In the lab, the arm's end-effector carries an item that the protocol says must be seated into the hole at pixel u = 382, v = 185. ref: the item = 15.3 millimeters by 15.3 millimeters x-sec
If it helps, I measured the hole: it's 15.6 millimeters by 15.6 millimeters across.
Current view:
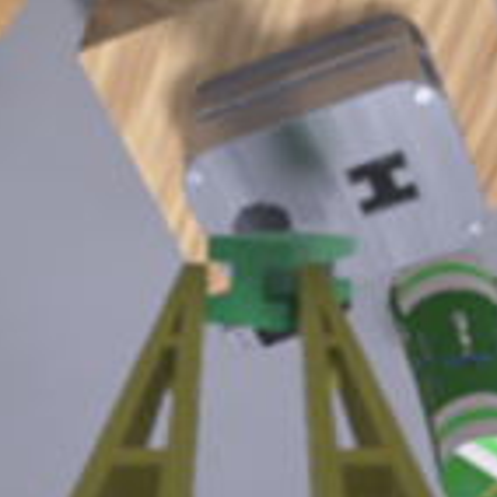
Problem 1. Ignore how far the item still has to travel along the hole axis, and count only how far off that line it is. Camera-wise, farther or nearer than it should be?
Farther

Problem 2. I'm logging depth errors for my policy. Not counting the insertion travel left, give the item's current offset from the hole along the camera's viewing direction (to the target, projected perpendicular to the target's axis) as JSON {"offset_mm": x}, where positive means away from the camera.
{"offset_mm": 4.9}

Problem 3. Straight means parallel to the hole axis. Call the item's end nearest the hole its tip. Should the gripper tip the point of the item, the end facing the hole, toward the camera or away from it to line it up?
Toward the camera

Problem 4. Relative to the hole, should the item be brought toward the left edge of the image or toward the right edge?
It should be brought toward the right edge.

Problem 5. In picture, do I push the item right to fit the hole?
Yes

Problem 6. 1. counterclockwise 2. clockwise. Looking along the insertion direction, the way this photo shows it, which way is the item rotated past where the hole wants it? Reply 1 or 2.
2

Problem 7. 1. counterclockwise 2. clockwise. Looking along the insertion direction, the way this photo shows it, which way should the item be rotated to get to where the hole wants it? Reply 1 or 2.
1

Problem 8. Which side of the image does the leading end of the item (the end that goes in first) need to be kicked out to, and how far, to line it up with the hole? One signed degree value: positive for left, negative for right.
7°

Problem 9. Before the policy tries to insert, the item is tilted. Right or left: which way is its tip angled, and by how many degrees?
Right, 7 degrees

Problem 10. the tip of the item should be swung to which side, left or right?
left
